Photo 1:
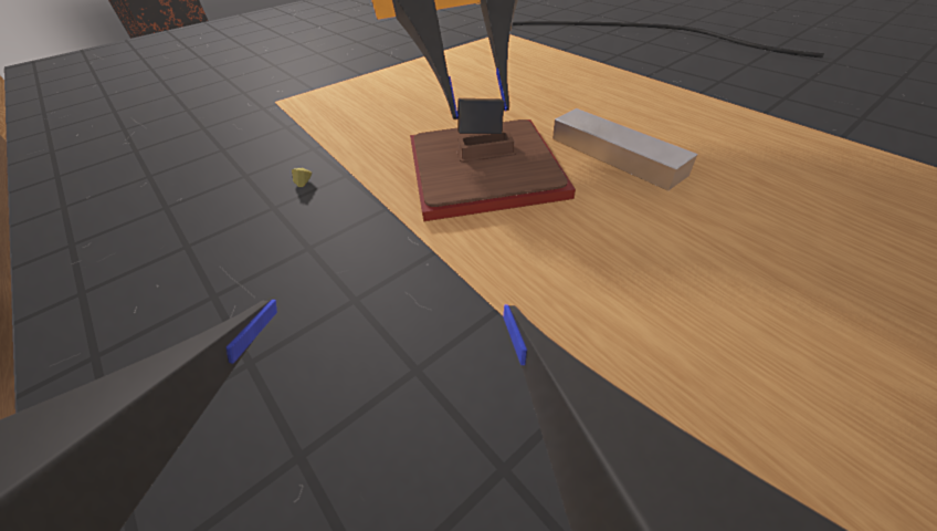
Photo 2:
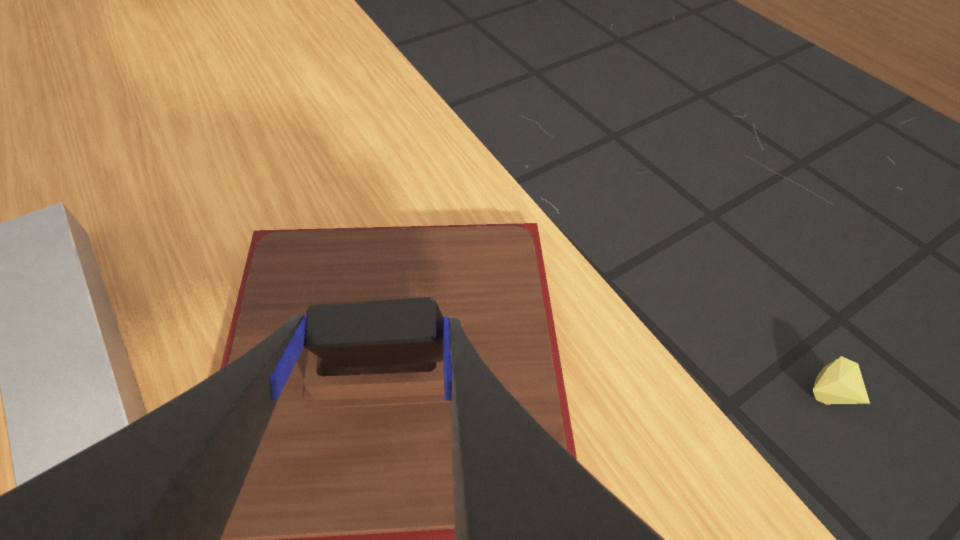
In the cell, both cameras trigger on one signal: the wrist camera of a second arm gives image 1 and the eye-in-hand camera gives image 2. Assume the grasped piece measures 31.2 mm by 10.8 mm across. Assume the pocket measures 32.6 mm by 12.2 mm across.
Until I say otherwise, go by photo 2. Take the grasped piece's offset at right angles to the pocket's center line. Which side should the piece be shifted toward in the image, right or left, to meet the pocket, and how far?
Left, 4.0 mm
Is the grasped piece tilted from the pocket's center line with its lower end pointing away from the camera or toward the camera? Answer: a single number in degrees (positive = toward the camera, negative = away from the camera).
-13
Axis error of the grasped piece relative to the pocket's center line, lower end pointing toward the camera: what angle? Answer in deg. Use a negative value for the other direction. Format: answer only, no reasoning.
-13
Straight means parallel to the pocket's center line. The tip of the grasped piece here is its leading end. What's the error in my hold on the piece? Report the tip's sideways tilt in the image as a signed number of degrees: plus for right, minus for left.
10°
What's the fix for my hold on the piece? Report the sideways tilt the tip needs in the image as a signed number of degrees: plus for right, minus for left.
-10°
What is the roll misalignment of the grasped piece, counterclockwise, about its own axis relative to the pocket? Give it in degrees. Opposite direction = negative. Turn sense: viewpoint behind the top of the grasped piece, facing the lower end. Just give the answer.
-2
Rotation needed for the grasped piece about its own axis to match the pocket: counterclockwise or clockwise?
Counterclockwise
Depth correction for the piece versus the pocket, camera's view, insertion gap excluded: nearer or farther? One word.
farther
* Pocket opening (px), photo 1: x=485, y=138
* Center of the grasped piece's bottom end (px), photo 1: x=479, y=132
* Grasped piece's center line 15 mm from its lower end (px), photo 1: x=480, y=110
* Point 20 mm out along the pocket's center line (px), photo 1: x=485, y=111
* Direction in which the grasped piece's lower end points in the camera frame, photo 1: [-0.03, 0.87, 0.50]
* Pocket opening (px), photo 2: x=377, y=354
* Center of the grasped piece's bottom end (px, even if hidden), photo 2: x=390, y=345
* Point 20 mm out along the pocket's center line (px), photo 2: x=368, y=315
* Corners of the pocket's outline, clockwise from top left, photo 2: x=320, y=337, x=436, y=332, x=436, y=371, x=315, y=376
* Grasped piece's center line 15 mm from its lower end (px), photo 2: x=376, y=330
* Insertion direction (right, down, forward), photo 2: [-0.03, 0.61, 0.80]
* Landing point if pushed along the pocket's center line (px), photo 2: x=392, y=354
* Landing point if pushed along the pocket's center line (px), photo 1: x=479, y=139
